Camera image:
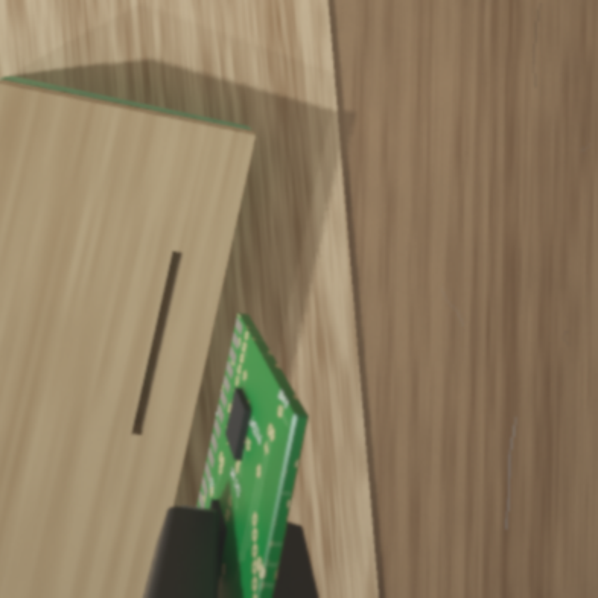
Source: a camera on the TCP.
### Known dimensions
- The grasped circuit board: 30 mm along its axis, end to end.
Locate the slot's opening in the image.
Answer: [157, 342]

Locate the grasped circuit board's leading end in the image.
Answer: [209, 474]

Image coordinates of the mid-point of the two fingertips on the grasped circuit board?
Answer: [229, 529]

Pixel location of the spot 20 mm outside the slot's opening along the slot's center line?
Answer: [164, 380]

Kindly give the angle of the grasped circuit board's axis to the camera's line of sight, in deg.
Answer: 30.8

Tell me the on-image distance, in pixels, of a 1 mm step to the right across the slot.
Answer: 4.1

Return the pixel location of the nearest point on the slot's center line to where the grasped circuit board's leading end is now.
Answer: [203, 583]

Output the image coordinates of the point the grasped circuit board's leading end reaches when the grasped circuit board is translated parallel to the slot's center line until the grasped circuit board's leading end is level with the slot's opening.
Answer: [160, 281]

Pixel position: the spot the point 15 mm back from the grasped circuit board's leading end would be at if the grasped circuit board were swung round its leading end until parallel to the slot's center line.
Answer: [228, 549]

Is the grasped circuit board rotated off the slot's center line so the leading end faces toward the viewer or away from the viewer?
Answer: Away

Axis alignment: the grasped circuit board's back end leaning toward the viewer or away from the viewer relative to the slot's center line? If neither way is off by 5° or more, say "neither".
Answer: neither

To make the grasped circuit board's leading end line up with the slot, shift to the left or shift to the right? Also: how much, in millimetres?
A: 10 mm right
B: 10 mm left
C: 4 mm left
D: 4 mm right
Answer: C

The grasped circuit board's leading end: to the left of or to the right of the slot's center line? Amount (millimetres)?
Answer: 4 mm right

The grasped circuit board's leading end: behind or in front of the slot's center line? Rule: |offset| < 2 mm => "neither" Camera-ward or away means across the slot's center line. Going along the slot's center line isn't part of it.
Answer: In front

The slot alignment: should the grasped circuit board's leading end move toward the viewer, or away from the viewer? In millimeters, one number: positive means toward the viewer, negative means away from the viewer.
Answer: -15
